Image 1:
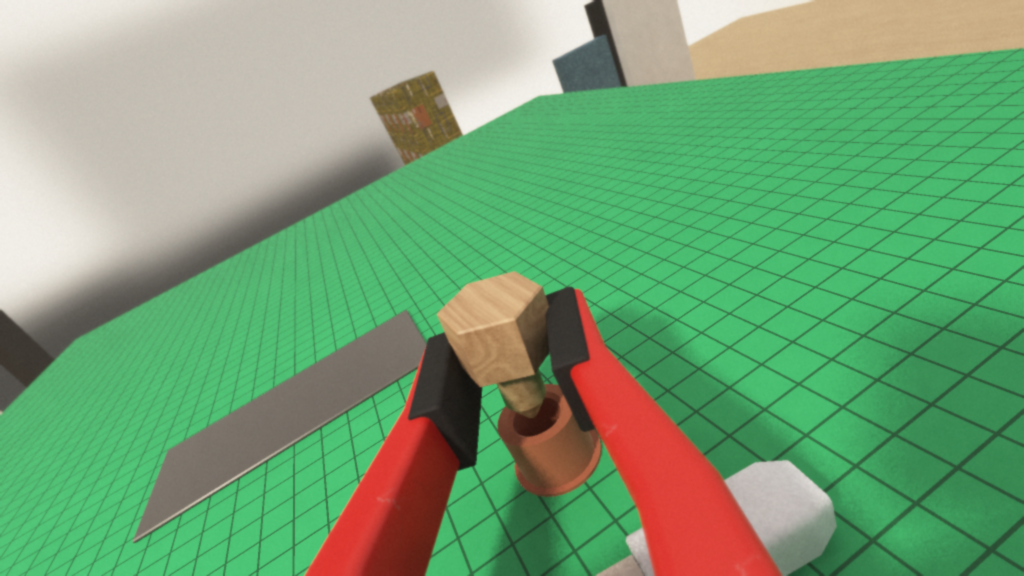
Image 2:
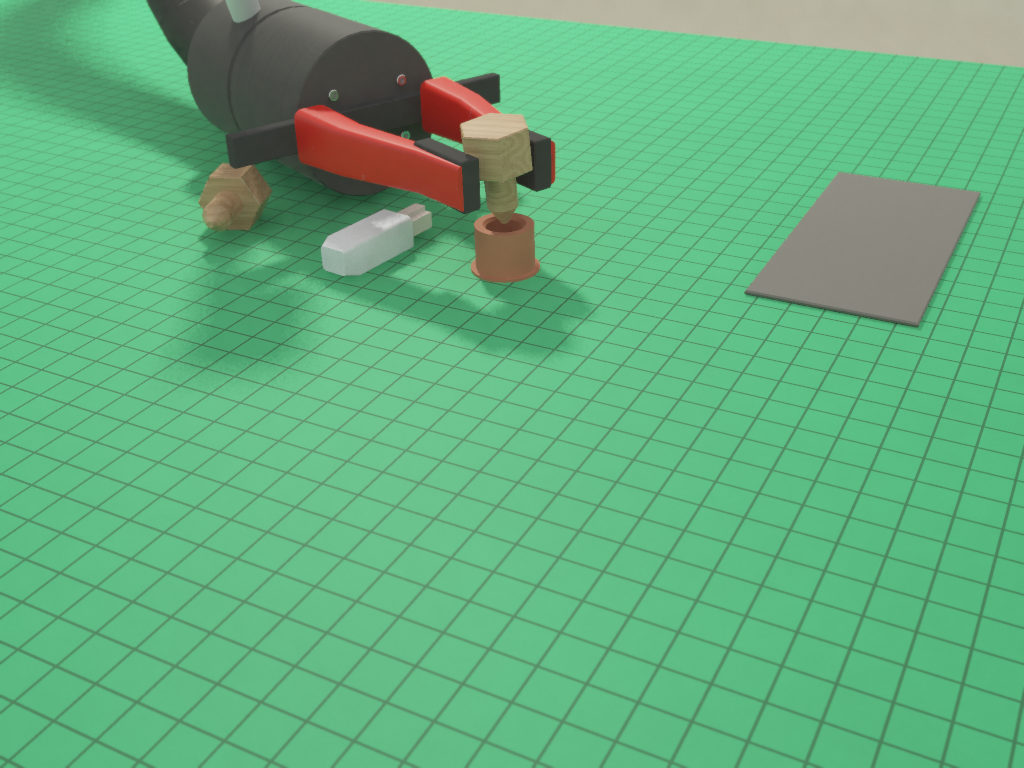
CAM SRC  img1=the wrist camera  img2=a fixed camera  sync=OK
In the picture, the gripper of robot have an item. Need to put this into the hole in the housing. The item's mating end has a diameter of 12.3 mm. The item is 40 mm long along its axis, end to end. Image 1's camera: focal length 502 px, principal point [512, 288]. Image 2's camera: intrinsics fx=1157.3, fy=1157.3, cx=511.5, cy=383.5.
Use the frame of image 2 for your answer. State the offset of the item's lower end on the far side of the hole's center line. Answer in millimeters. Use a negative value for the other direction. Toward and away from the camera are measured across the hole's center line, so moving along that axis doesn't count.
+1
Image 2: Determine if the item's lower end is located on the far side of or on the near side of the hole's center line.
Far side
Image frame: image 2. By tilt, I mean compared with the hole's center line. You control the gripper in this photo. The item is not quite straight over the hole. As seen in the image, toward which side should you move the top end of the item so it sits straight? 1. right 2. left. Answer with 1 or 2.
1
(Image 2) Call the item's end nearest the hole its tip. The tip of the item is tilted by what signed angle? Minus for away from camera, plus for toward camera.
-3.6°
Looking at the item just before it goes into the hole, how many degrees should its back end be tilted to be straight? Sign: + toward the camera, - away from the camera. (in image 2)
-3.6°
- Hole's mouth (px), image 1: [534, 413]
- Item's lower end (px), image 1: [532, 414]
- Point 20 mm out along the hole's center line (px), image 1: [507, 361]
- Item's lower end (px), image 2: [504, 222]
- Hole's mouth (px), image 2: [504, 223]
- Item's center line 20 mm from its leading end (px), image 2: [499, 174]
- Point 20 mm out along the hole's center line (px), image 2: [503, 174]
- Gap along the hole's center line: 0 mm
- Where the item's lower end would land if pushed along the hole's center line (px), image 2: [504, 222]
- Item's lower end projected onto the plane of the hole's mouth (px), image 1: [532, 415]
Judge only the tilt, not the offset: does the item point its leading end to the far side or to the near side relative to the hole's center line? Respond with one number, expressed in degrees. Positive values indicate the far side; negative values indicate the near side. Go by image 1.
+1.8
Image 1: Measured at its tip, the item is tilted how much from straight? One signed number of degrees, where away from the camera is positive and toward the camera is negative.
+1.8°
